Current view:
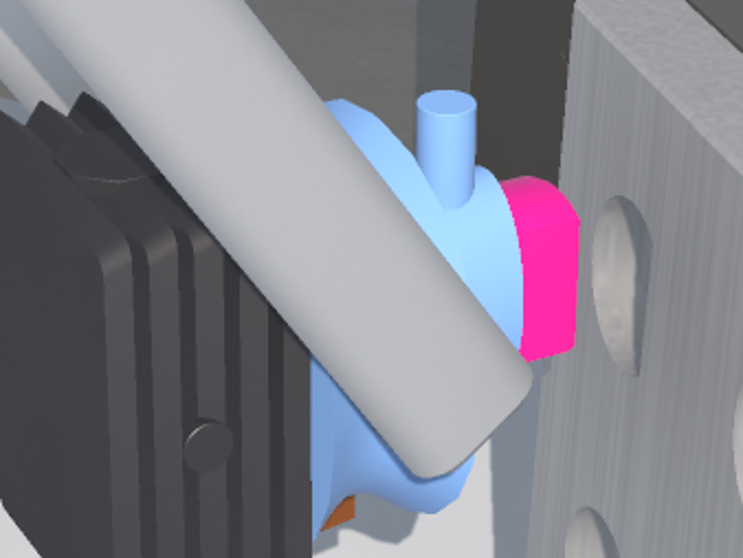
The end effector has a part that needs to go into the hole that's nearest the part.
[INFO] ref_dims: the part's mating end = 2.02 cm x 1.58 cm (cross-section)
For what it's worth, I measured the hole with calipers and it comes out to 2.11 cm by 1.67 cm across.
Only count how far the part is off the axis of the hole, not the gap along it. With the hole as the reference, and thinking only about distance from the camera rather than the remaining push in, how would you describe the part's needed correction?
Further from the camera

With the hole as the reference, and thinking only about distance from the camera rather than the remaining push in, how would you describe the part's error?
Closer to the camera than the target

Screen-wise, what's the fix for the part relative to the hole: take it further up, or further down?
Take it further down on the screen.

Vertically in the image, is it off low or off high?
High

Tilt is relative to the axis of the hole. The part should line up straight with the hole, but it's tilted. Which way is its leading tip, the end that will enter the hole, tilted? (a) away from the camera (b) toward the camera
a

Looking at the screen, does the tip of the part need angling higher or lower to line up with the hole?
Lower

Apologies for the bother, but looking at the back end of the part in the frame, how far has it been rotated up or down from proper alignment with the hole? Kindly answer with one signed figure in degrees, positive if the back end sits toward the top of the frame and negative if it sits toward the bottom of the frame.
-8°

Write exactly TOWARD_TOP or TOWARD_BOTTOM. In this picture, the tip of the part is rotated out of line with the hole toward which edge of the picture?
TOWARD_TOP
